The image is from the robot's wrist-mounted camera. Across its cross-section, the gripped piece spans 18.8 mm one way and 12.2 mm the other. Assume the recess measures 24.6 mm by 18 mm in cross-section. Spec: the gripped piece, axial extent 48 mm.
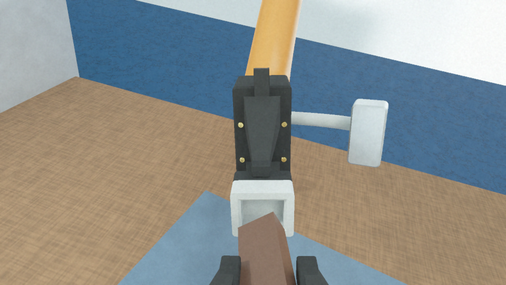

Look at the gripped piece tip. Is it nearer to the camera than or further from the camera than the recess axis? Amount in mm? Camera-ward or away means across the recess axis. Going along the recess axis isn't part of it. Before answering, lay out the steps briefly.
Tip at (261, 227), recess at (262, 215)
Gap along the axis ≈ 28.4 mm
Pushed straight in, it lands at (261, 196)
Its miss has a component of 18.8 px nearer to the camera
Scale that way ≈ 1.52 px/mm
Offset = 18.8 / 1.52 = 12.4 mm
Final answer: 12.4 mm nearer
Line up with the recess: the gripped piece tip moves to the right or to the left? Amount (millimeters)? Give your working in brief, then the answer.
Tip at (261, 227), recess at (262, 215)
Gap along the axis ≈ 28.4 mm
Pushed straight in, it lands at (261, 196)
Its miss has a component of 1.0 px to the left
Scale that way ≈ 1.77 px/mm
Offset = 1.0 / 1.77 = 0.6 mm
Final answer: 0.6 mm right
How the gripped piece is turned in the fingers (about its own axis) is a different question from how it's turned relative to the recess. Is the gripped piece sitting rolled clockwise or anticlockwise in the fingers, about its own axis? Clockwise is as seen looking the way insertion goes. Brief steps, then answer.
Across its tip, its midline runs from (243, 235) to (278, 219)
Square in the fingers, that would run from (241, 229) to (280, 226)
So it's rolled about 26° anticlockwise
Final answer: anticlockwise
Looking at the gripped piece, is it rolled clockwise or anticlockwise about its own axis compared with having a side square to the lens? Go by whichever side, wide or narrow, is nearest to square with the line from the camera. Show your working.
Across its tip, its midline runs from (243, 235) to (278, 219)
Square to the camera, that would run from (241, 230) to (280, 225)
So it's rolled about 22° anticlockwise
Final answer: anticlockwise
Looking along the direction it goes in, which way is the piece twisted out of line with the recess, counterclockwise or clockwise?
It's twisted 26° counterclockwise out of line.
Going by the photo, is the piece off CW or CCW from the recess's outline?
It's off 26° CCW.
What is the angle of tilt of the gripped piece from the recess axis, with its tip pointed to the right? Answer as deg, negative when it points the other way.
-6
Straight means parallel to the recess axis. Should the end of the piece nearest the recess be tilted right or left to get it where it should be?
right
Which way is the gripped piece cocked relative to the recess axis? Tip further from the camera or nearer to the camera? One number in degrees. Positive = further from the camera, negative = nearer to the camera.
-4
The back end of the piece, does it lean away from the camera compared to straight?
Yes
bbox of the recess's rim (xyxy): [240, 201, 284, 228]
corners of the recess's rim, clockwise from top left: (240, 201), (284, 201), (283, 228), (241, 228)
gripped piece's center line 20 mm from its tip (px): (265, 260)
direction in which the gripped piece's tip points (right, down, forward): [-0.06, -0.44, 0.90]
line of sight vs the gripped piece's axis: 41°
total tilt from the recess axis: 7°
